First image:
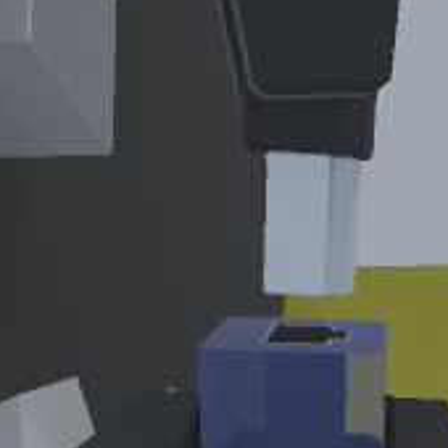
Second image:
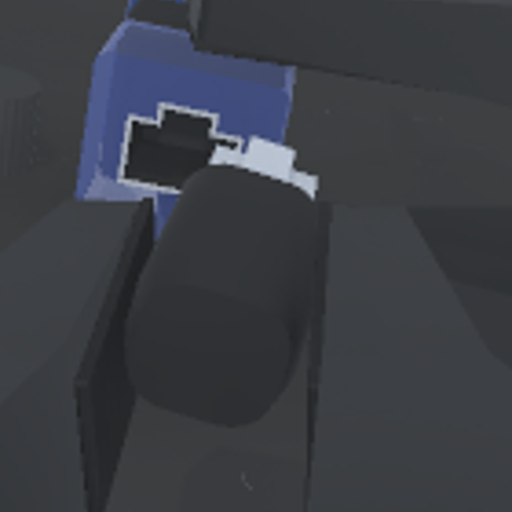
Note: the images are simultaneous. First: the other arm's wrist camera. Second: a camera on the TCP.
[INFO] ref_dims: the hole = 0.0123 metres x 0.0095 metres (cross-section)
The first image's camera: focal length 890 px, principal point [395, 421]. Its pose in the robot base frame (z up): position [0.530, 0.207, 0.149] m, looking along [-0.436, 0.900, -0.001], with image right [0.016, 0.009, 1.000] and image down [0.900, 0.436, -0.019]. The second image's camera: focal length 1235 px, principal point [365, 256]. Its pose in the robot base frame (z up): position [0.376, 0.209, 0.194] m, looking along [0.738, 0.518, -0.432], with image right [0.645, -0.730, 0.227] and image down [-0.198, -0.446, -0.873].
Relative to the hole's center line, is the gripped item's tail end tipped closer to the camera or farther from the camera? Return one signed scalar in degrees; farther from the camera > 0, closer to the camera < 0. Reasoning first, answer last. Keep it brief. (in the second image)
Leading end at [259, 187]
30 mm back along its center line: [228, 291]
If it were straight, that would be at [239, 303]
The difference has a component of 8.4 px closer to the camera
At about 10.06 px/mm, that's 8.4 / 10.06 = 0.8 mm
Its tail end leans asin(0.8 / 30) = 2° that way, so its leading end points farther from the camera
Answer: -2

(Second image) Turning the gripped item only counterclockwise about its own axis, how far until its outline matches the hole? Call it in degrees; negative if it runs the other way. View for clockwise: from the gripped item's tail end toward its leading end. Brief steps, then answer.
Across its leading end, its midline runs from [209, 171] to [308, 203]
Matched to the hole, that would run from [208, 176] to [309, 198]
So it's rolled about 6° clockwise
Answer: 6

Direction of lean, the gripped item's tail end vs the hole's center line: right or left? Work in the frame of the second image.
Left

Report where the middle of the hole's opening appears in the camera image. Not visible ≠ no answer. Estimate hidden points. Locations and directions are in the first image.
[300, 333]

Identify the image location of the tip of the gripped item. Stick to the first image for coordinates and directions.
[303, 290]

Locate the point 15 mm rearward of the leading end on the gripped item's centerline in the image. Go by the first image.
[309, 155]

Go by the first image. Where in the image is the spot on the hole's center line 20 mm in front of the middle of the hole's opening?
[301, 171]

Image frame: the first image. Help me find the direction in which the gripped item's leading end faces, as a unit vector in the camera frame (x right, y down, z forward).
[-0.06, 0.97, 0.24]

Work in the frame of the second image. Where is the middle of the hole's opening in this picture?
[180, 160]

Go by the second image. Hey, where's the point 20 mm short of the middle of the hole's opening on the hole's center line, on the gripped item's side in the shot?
[157, 224]

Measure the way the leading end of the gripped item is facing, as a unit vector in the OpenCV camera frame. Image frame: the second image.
[0.01, -0.36, 0.93]

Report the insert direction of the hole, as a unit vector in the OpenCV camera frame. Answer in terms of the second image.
[-0.02, -0.40, 0.92]

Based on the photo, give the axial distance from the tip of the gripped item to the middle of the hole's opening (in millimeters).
6.8 mm

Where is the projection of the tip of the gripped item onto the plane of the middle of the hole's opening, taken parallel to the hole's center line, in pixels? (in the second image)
[262, 167]

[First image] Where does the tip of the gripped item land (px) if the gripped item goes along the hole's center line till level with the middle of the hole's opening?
[303, 349]

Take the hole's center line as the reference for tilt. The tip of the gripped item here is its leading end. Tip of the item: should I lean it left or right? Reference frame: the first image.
Right.
